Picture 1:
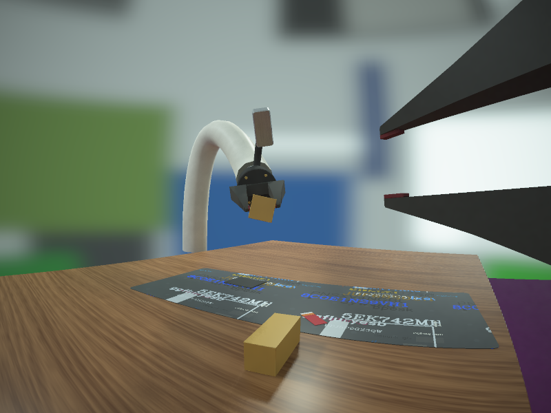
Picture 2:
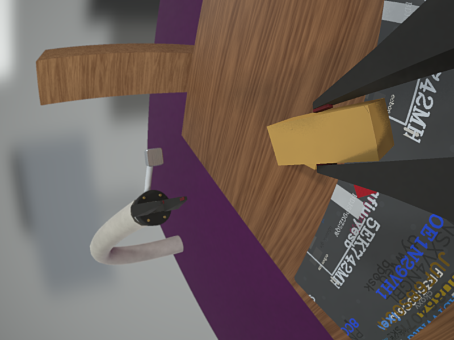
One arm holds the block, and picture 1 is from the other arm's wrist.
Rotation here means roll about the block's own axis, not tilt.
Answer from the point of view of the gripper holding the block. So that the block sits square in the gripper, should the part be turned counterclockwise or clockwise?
clockwise
